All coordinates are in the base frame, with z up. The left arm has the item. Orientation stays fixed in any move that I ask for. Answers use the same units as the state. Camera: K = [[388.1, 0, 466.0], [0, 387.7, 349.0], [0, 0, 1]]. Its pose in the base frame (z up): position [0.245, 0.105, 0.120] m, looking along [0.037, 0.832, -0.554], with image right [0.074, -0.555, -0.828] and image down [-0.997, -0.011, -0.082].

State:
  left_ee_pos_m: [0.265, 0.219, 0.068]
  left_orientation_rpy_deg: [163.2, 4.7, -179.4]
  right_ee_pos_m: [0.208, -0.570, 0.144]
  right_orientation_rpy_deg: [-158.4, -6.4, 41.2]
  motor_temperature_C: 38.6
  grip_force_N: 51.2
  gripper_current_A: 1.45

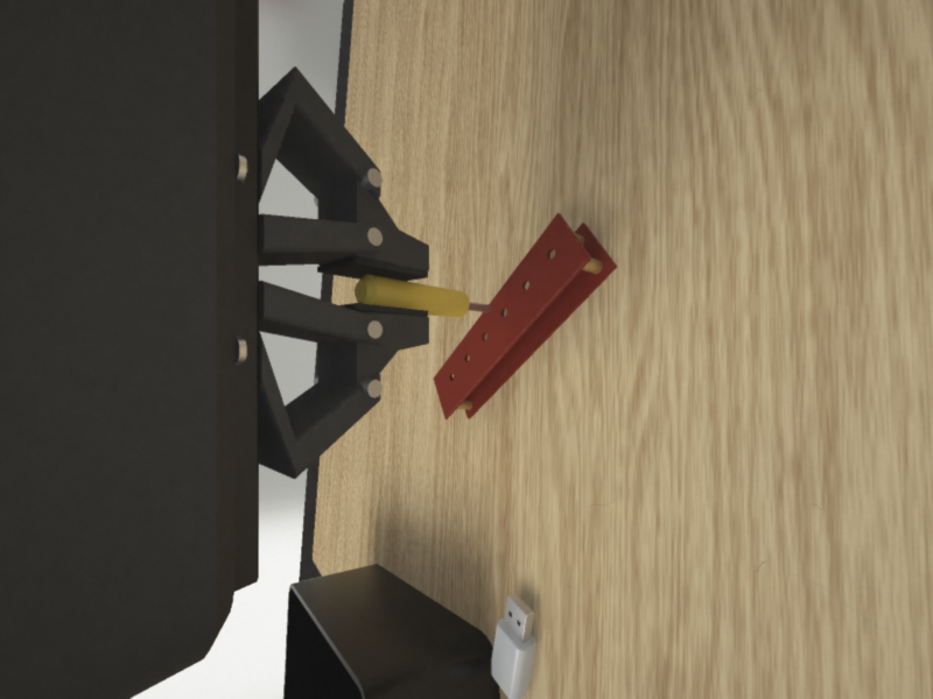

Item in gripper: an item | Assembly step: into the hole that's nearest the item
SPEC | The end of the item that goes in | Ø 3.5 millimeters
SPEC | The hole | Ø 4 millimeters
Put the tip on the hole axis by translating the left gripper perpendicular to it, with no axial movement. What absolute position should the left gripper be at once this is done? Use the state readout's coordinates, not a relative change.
[0.265, 0.220, 0.068]
